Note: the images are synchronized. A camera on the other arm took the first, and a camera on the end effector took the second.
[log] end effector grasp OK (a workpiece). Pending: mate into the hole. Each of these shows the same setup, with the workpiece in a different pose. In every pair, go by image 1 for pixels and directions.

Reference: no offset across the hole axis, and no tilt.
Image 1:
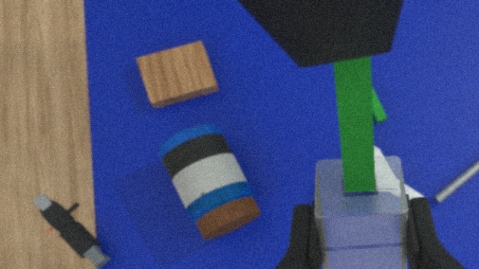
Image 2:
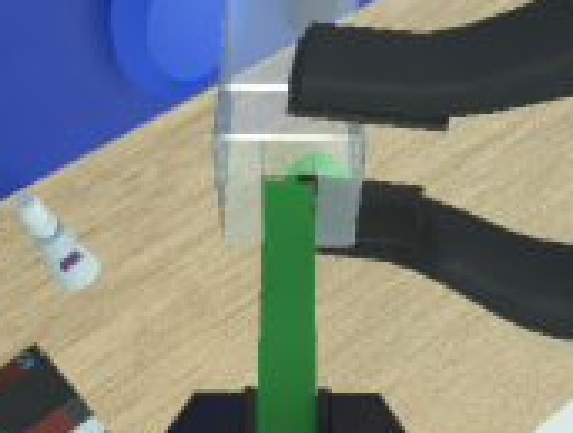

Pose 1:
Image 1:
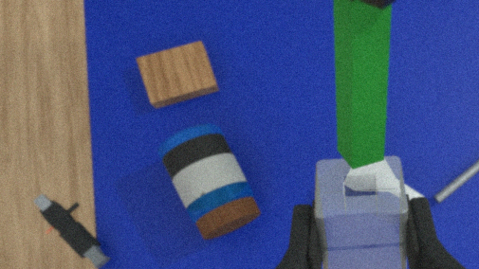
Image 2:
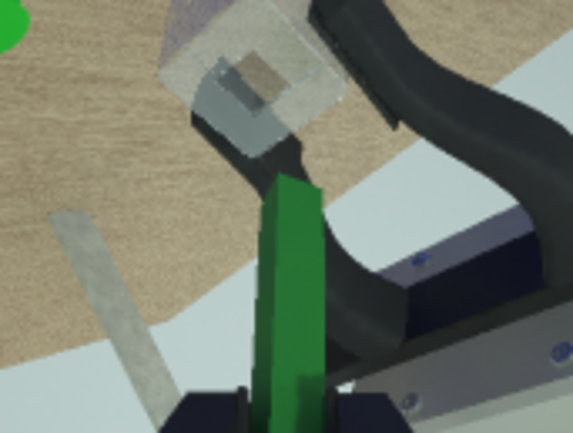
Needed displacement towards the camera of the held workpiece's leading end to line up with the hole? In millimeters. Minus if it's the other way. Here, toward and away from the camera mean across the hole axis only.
-10
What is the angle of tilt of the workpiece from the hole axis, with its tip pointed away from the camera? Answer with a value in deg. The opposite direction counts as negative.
0

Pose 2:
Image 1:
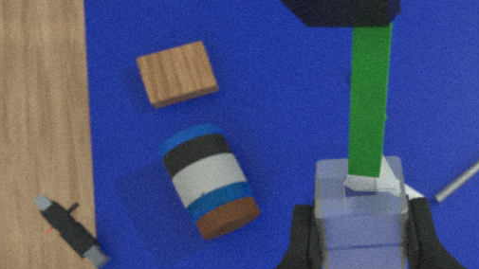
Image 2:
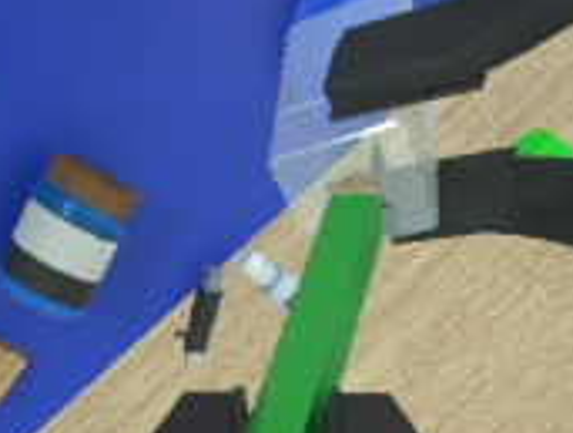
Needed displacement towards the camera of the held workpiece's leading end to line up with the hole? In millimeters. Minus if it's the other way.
-1
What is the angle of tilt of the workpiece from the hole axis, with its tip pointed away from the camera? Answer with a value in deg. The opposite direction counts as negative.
-9

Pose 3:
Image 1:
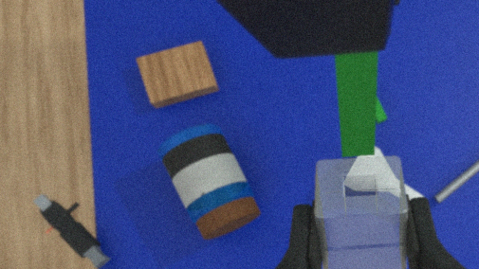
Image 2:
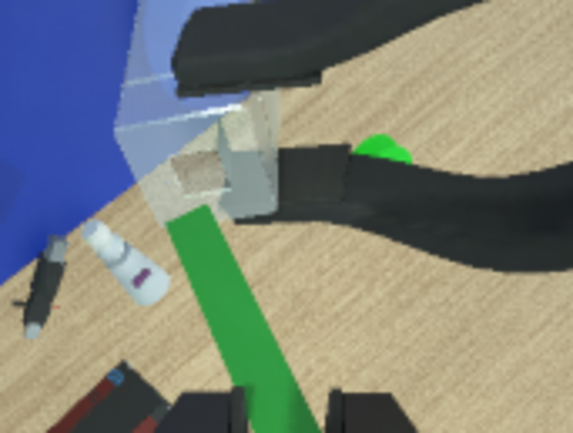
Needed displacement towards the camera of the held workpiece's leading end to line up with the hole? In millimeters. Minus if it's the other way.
0
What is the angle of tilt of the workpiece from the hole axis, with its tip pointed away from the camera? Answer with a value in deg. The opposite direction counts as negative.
+22
